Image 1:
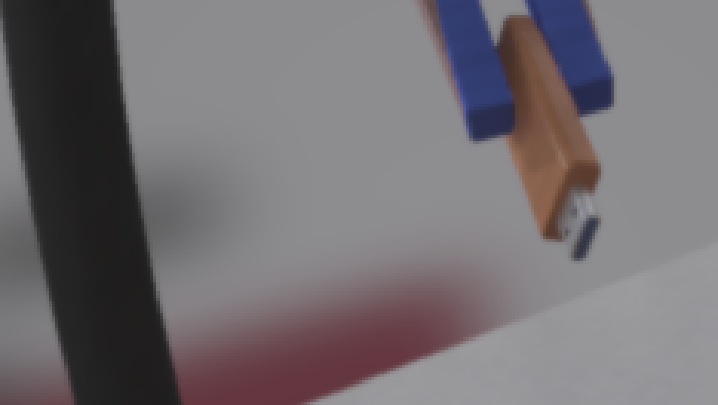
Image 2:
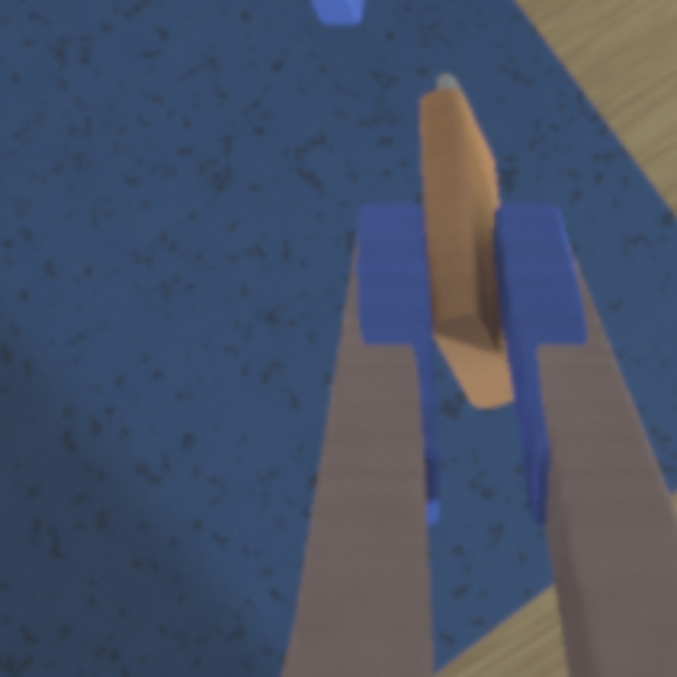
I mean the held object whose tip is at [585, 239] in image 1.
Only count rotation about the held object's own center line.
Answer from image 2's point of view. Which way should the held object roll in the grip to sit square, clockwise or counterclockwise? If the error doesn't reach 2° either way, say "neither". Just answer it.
Clockwise

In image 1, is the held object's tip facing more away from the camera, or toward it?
Toward

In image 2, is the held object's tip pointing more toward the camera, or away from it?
Away
